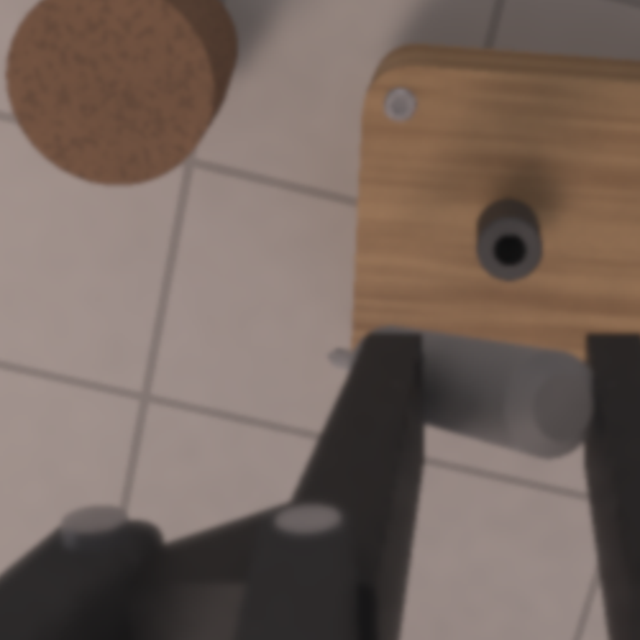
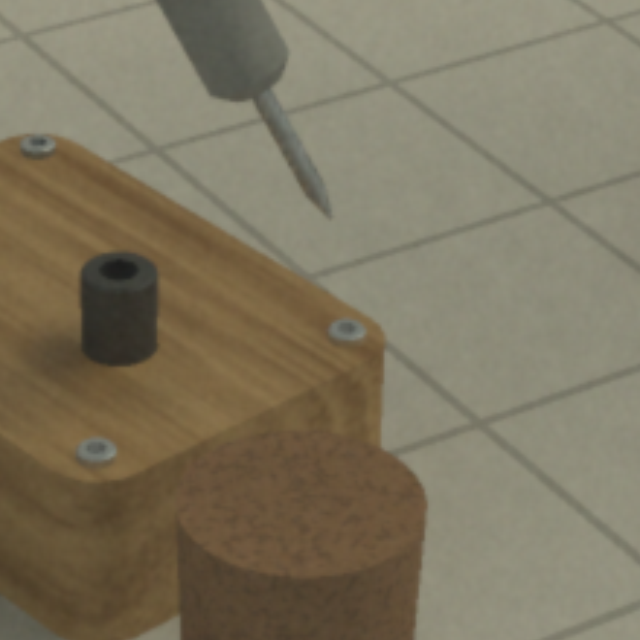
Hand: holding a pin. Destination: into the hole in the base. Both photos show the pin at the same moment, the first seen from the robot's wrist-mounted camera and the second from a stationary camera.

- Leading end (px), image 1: [328, 355]
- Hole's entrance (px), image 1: [509, 250]
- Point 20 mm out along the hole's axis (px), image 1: [514, 293]
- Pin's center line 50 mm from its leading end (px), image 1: [502, 393]
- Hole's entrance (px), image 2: [119, 269]
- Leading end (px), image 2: [331, 218]
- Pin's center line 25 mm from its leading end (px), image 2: [231, 41]
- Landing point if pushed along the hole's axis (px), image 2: [328, 313]
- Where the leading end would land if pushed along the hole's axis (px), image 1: [336, 323]

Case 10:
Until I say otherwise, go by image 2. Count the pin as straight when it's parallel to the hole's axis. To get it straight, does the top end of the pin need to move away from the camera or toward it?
Toward

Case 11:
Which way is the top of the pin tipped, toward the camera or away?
away

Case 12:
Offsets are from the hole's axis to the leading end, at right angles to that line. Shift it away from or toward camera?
Away

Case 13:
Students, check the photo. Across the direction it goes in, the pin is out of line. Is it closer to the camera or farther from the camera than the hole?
Closer
